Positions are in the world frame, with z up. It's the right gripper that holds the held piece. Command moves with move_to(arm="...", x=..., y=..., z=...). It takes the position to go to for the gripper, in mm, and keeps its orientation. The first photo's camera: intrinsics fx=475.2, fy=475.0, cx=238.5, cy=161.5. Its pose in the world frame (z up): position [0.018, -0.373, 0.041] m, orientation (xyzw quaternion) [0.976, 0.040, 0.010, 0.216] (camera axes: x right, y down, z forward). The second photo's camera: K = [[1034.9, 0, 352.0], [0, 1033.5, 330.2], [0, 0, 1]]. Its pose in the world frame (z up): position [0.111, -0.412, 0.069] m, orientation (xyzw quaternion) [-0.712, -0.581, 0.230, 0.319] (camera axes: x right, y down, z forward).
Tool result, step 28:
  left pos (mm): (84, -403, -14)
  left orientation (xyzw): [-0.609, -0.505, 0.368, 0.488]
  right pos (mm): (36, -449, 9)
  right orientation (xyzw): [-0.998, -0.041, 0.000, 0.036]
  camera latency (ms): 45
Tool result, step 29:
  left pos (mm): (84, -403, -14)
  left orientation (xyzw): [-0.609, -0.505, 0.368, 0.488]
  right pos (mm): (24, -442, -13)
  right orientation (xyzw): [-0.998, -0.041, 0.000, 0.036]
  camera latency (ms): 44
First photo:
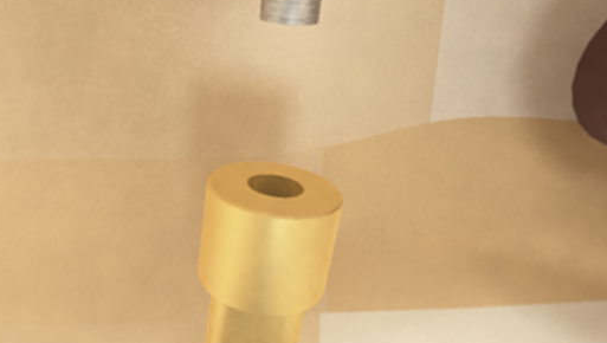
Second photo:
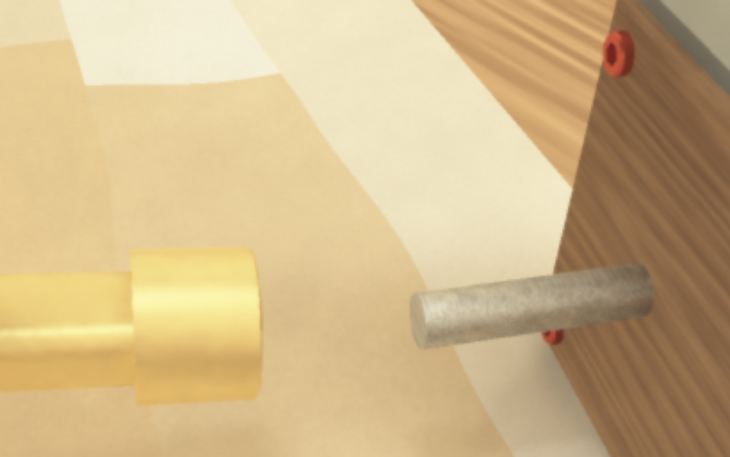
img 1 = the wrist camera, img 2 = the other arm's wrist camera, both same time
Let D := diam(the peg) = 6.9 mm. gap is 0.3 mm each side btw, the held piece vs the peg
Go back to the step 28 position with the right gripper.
move_to(arm="right", x=36, y=-449, z=9)

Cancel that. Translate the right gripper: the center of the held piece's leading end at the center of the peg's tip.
move_to(arm="right", x=24, y=-422, z=-16)

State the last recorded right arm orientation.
[-0.998, -0.041, 0.000, 0.036]
